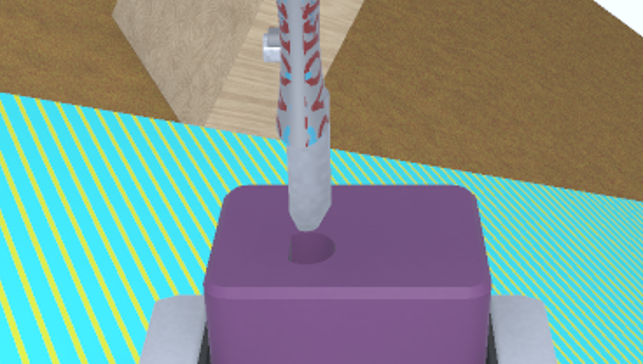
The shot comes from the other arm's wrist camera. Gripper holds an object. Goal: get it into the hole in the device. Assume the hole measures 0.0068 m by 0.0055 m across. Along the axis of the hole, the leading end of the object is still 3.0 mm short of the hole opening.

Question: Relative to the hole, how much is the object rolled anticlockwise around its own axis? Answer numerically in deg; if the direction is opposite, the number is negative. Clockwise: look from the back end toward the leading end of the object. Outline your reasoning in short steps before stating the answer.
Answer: Across its leading end, its midline runs from (296, 224) to (316, 224)
Matched to the hole, that would run from (296, 224) to (316, 224)
So it's rolled about 0°
=> 0

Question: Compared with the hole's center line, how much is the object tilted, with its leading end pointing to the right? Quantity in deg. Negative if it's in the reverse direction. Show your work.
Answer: Leading end at (306, 224)
20 mm back along its center line: (300, 66)
If it were straight, that would be at (300, 66)
The difference has a component of 0.4 px to the right
At about 9.39 px/mm, that's 0.4 / 9.39 = 0.0 mm
Its back end leans asin(0.0 / 20) = 0° that way
=> 0
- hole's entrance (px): (307, 247)
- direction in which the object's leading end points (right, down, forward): [0.00, 0.86, 0.51]
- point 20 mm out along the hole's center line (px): (301, 93)
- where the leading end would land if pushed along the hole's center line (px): (307, 246)
